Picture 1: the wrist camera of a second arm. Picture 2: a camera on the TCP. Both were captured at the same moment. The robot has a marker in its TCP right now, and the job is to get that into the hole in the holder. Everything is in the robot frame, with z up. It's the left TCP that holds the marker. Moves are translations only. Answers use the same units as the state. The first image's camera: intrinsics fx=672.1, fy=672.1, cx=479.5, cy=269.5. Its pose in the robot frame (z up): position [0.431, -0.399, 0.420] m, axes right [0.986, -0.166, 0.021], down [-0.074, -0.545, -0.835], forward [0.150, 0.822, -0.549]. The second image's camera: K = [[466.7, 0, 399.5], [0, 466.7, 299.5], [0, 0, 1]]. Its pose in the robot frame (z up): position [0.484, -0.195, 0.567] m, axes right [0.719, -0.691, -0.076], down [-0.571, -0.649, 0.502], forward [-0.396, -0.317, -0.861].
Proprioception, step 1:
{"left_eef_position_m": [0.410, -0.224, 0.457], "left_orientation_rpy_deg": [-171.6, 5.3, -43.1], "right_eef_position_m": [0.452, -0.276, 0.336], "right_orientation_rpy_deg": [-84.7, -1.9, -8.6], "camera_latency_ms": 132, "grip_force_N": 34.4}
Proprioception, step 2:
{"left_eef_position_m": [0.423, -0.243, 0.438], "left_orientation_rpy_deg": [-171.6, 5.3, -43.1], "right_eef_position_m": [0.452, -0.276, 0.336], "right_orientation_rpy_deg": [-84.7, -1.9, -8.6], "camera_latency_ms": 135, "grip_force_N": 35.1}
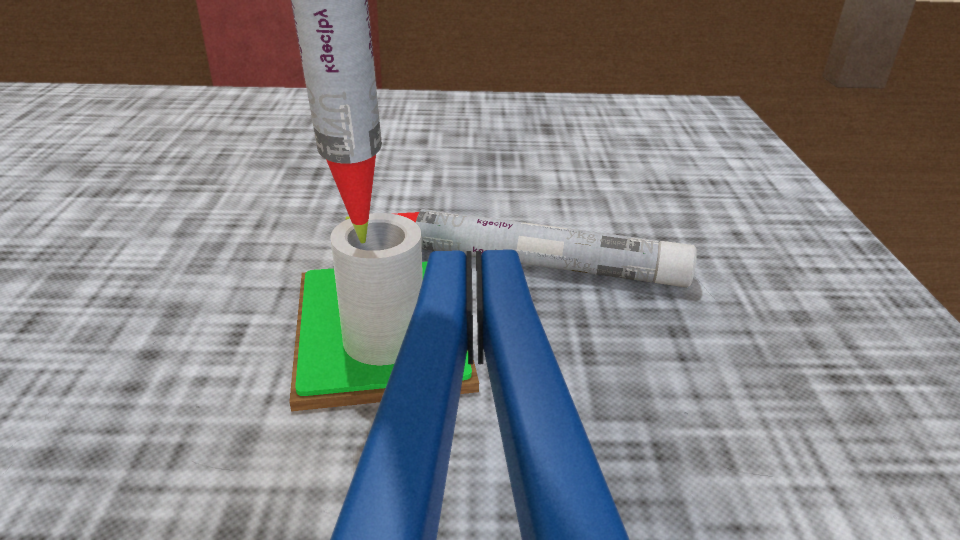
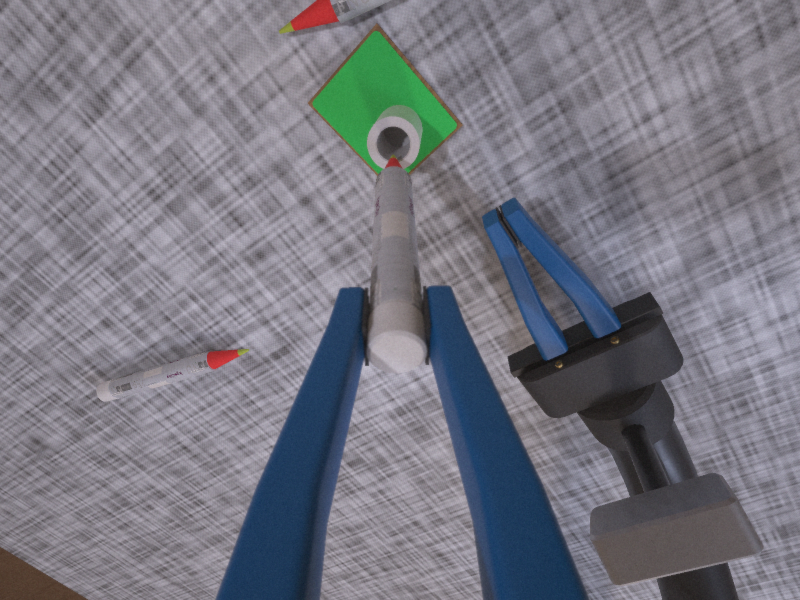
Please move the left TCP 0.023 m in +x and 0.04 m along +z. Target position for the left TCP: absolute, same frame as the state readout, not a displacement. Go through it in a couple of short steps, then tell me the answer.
Now at [0.423, -0.243, 0.438]
Move by [0.023, 0.000, 0.040]
x: 0.423 + 0.023 = 0.446
y: -0.243 + 0.000 = -0.243
z: 0.438 + 0.040 = 0.478
=> [0.446, -0.243, 0.478]
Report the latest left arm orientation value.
[-171.6, 5.3, -43.1]
